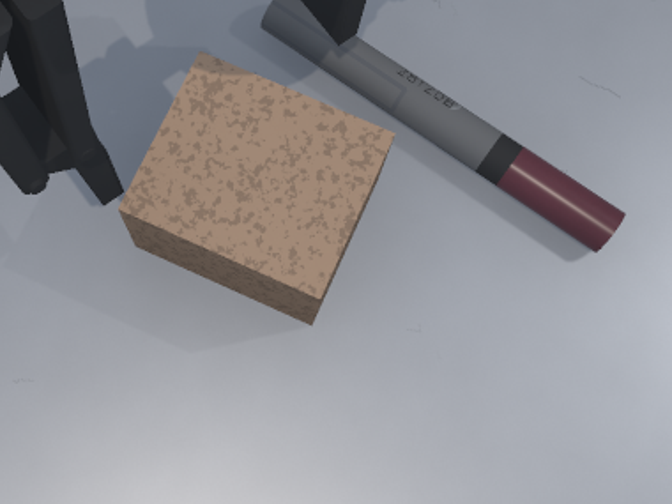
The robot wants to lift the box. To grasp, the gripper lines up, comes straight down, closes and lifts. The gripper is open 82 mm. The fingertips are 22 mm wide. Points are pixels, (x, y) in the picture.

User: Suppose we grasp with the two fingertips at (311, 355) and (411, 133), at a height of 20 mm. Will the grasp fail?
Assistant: No.
